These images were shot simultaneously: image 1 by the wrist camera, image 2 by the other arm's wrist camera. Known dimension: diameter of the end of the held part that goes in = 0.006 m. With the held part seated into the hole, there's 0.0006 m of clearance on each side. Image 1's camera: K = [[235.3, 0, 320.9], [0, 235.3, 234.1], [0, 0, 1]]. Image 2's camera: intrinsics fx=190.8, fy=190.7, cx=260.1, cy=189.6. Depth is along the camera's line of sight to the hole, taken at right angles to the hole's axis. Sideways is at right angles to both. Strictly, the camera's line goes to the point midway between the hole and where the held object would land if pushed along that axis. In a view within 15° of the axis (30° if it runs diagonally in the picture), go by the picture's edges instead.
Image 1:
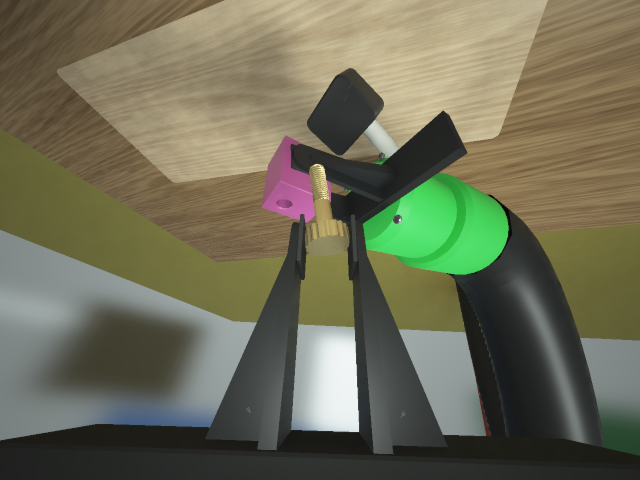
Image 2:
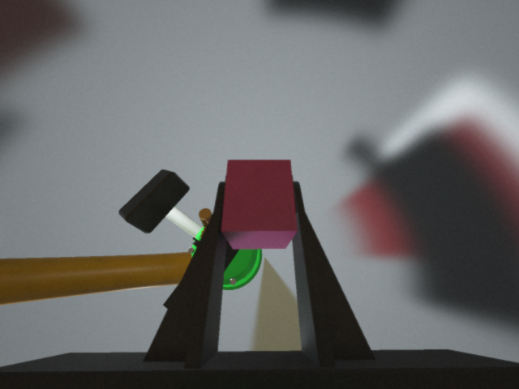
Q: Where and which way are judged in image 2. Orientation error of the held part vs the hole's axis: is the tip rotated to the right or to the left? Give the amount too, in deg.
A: 5.7° right
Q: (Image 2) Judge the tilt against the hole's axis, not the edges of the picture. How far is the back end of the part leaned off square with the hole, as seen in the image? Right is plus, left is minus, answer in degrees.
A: -5.7°
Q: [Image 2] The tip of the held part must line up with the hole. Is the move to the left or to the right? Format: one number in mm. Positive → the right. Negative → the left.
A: 26.5
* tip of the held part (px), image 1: (316, 169)
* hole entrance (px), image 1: (284, 204)
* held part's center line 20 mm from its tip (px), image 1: (323, 211)
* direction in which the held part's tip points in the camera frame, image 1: [-0.12, -0.86, 0.50]
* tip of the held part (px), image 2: (205, 213)
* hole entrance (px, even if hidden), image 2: (264, 211)
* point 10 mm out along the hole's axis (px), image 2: (264, 218)
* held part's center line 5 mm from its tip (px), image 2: (206, 217)
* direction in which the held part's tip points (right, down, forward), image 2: [0.07, -0.54, -0.84]
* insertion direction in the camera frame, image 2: [0.01, -0.46, -0.89]
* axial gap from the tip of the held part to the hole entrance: 0.5 mm
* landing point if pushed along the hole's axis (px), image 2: (204, 213)
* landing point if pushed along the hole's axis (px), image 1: (316, 168)
